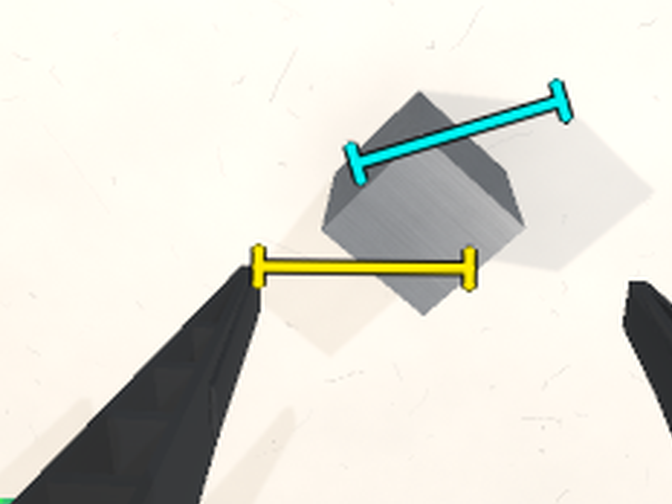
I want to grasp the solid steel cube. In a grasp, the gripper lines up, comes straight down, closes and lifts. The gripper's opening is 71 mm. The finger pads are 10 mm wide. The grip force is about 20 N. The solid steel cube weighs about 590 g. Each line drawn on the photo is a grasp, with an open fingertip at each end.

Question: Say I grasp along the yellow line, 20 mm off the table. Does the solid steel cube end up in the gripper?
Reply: No.
